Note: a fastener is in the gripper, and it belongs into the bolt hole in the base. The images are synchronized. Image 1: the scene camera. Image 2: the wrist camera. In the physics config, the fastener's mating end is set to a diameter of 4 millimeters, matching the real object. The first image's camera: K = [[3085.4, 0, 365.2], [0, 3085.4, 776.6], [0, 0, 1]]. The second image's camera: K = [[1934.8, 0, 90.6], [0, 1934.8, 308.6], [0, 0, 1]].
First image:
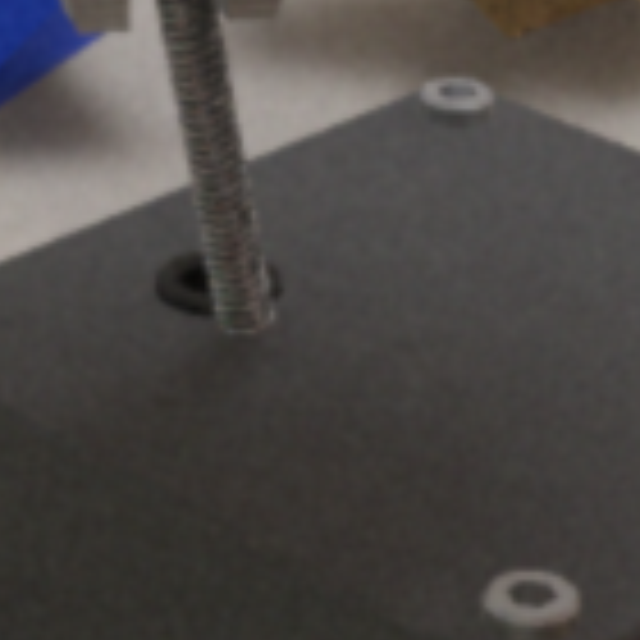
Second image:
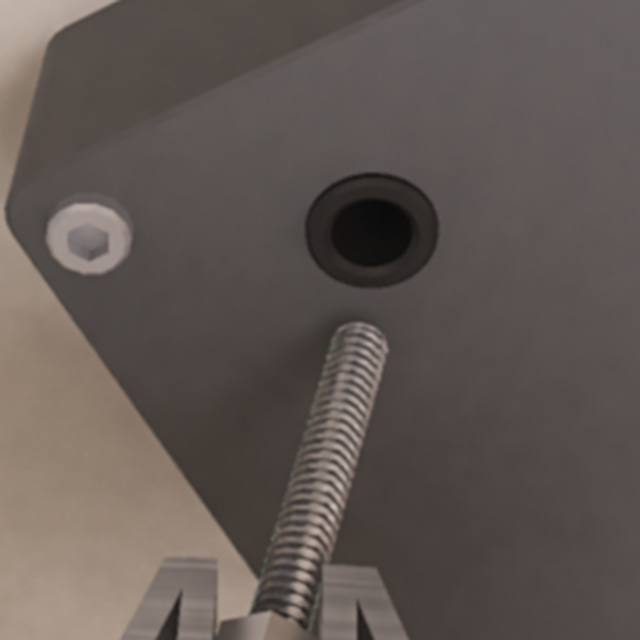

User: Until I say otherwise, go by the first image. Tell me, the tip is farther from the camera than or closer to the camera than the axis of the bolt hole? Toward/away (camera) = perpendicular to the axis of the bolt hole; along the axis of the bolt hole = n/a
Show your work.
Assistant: The first image: tip at [246, 320], bolt hole at [218, 274]
The second image: tip at [361, 341], bolt hole at [371, 237]
Let g be the gap along the axis, d the offset away from the first image's camera, and s the offset to the right in the first image
s ≈ 2.0 mm
In the first image it looks -3.1 mm out along the axis: 0.9 g + 0.44 d = -3.1
In the second image it looks 7.3 mm out along the axis: 0.55 g - 0.79 d + 0.28 s = 7.3
Solving: g = 0.5 mm, d = -8.2 mm
Final answer: closer
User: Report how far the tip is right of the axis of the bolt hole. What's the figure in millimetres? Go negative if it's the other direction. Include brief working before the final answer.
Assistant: Tip at [246, 320], bolt hole at [218, 274]
Gap along the axis ≈ 0.5 mm
Pushed straight in, it lands at [246, 327]
Its miss has a component of 28.0 px right
Scale that way ≈ 14.25 px/mm
Offset = 28.0 / 14.25 = 2.0 mm
Final answer: 2.0
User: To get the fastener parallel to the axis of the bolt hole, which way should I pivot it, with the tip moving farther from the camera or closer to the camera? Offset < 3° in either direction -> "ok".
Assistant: closer
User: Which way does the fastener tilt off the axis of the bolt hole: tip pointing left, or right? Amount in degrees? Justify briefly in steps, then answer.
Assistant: Tip at [246, 320]
20 mm back along its center line: [198, 71]
If it were straight, that would be at [247, 45]
The difference has a component of 48.4 px left
At about 15.43 px/mm, that's 48.4 / 15.43 = 3.1 mm
Its tail end leans asin(3.1 / 20) = 9° that way, so its tip points right
Final answer: 9° right
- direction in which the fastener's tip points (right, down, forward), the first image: [0.13, 0.70, 0.70]
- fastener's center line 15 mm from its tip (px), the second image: [317, 492]
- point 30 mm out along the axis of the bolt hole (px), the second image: [379, 531]
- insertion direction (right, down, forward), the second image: [0.10, -0.58, 0.81]
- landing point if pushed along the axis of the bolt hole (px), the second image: [361, 336]
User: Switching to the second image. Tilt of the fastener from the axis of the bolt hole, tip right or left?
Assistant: right
